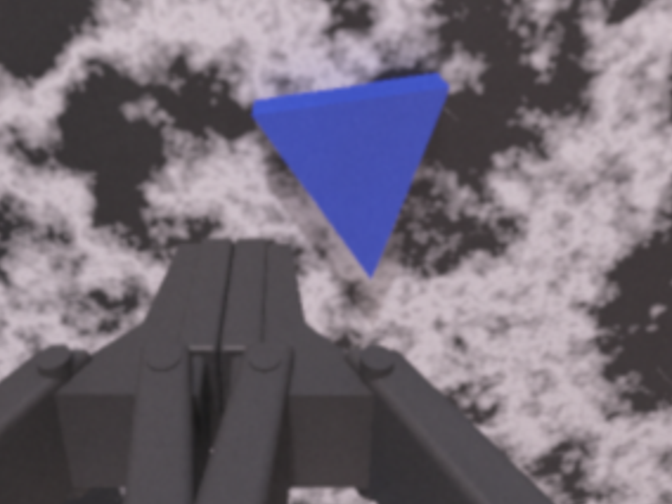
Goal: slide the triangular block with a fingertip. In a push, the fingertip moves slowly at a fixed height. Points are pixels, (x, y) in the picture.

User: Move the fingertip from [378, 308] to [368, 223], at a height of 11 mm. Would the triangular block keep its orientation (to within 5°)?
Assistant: Yes.
